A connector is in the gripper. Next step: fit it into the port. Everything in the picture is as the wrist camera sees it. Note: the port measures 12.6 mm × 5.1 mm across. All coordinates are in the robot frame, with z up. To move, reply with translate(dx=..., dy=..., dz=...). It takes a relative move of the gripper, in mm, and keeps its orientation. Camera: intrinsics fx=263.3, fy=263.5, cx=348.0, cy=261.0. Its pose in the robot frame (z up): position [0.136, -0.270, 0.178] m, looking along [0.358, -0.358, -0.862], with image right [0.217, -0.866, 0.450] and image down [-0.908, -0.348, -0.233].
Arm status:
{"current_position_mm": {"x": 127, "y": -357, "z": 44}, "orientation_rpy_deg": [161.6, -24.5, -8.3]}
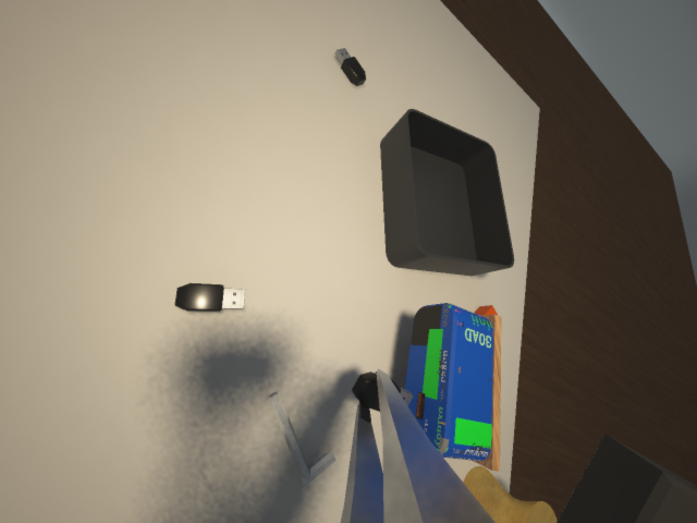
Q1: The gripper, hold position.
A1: translate(dx=0, dy=0, dz=0)
